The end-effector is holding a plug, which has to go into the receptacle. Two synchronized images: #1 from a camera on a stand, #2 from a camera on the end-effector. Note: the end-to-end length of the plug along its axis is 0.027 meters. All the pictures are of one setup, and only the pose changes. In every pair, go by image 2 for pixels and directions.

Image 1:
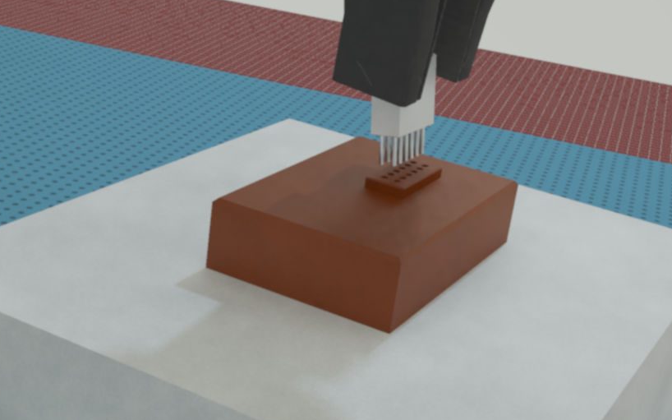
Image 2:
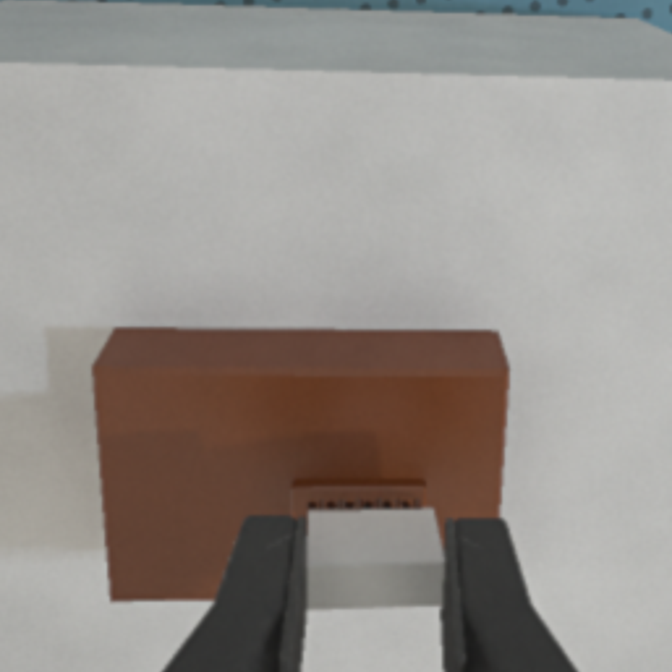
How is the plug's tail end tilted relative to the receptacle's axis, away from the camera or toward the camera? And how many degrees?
8° toward
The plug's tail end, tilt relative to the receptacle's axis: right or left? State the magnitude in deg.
2° right
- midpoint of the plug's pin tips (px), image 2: (369, 510)
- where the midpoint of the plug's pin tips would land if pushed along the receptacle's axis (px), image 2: (369, 503)
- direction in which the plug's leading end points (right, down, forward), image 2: [-0.10, -0.17, 0.98]

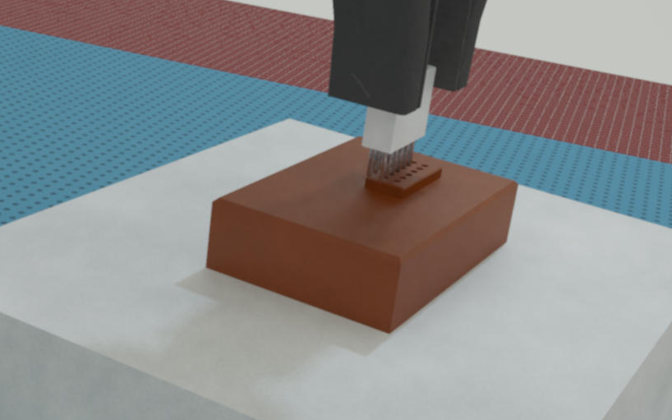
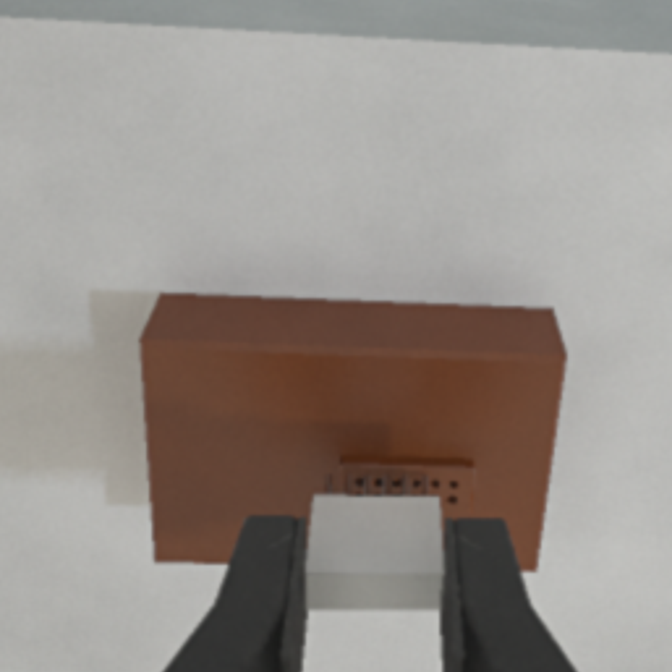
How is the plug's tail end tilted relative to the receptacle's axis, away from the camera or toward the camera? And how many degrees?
0°
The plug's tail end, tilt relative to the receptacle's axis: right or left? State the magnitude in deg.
0°
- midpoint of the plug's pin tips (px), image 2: (376, 484)
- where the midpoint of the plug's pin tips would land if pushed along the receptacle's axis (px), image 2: (377, 481)
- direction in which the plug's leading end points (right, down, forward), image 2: [-0.04, -0.41, 0.91]
